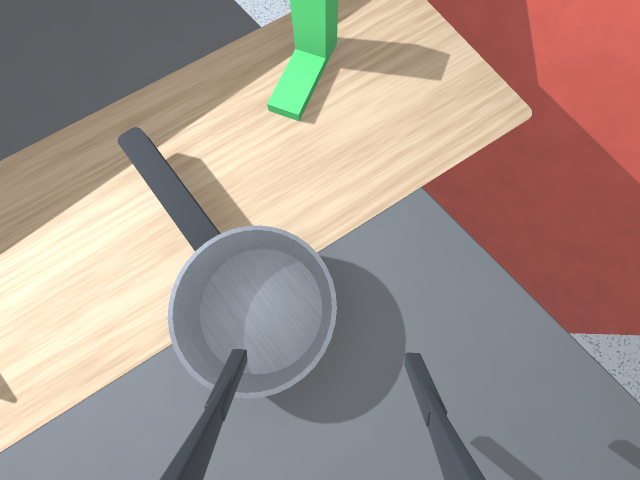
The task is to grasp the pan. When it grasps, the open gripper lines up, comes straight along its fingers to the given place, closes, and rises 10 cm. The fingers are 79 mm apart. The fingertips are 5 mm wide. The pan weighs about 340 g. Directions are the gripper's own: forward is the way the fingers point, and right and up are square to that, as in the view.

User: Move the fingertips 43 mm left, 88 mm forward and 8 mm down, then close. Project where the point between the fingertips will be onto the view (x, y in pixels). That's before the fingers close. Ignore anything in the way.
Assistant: (271, 296)

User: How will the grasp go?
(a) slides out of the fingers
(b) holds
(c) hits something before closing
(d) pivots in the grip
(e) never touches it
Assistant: c

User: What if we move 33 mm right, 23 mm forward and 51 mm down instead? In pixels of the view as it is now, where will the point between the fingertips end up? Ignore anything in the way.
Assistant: (378, 407)

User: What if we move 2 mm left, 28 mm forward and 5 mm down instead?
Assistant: (323, 336)

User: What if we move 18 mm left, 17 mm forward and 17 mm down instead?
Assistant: (293, 364)

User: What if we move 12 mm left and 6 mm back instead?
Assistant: (300, 364)
